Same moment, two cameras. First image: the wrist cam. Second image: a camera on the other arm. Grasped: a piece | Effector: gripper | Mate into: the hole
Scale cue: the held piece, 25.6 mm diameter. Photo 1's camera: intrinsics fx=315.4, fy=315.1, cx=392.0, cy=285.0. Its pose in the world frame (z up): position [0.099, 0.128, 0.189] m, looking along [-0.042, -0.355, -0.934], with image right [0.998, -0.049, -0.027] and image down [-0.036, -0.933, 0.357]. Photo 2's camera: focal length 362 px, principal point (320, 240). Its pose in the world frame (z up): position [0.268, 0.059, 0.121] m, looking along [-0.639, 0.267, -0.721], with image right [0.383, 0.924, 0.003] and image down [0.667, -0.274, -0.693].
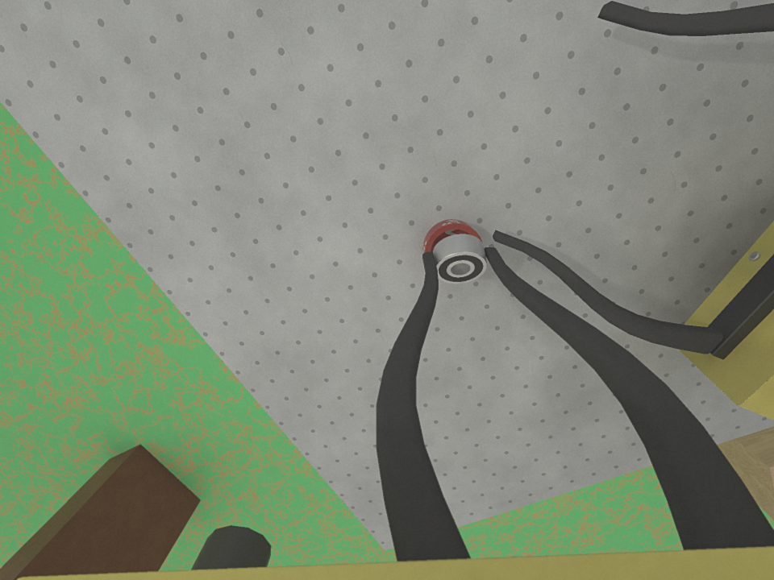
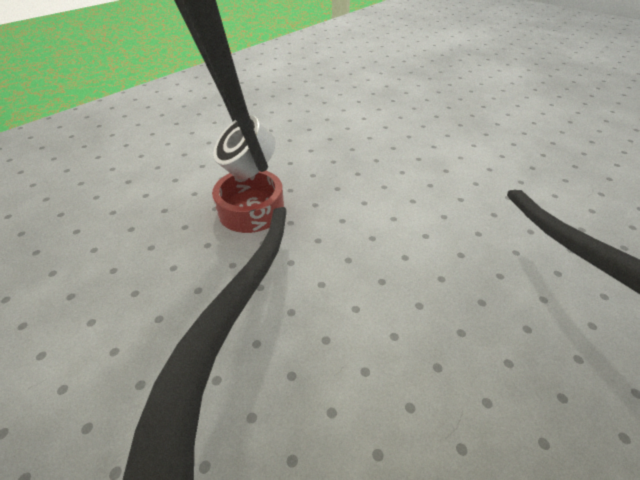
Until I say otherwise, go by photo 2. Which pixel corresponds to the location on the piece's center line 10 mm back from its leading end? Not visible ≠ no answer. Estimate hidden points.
(237, 141)
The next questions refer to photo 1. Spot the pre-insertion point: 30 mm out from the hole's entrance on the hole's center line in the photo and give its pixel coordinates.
(463, 268)
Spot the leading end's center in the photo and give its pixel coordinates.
(457, 251)
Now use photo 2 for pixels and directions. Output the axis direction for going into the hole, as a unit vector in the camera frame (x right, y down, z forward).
[0.00, 0.69, 0.72]
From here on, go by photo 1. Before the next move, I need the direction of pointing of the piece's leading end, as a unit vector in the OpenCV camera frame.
[0.00, -0.82, 0.57]
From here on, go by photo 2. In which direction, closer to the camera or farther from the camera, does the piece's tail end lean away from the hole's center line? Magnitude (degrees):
6 deg closer
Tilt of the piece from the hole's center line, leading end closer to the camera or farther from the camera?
Farther
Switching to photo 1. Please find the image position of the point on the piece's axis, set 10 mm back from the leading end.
(460, 266)
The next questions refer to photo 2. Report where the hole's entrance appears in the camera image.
(247, 188)
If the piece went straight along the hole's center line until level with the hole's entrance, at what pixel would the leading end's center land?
(257, 184)
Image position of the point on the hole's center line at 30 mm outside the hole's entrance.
(237, 131)
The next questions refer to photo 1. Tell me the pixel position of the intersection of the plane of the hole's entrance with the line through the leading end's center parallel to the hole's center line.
(452, 243)
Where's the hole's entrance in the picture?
(453, 252)
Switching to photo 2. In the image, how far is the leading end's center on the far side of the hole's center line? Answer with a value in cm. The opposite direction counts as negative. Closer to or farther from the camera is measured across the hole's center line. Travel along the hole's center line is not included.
0.15
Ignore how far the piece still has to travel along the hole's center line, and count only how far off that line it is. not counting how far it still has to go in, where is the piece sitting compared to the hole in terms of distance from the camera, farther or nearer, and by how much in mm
farther, 1.5 mm
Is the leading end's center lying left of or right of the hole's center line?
Right
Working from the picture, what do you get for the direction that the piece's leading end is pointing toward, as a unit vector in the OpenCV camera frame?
[0.52, 0.42, 0.74]
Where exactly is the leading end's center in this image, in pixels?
(252, 155)
